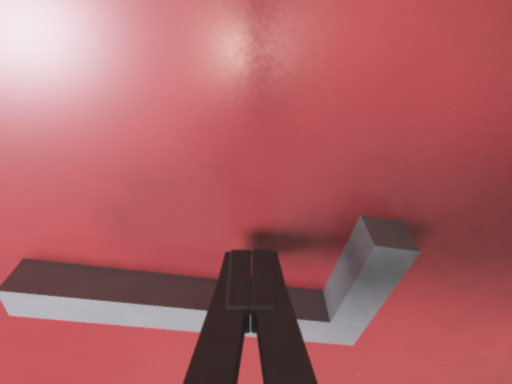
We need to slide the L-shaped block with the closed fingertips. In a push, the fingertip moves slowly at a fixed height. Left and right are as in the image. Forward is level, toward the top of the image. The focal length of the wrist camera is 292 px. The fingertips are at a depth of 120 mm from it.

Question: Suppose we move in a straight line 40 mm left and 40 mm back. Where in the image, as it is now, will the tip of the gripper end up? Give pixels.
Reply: [169, 319]

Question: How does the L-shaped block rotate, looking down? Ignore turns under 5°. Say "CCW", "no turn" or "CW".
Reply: CCW

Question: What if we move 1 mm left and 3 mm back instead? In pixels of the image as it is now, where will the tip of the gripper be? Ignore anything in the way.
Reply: [249, 268]

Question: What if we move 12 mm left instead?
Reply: [220, 263]

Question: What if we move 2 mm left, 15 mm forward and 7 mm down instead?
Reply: [244, 224]

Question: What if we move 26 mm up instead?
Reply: [250, 322]

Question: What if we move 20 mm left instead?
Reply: [203, 263]
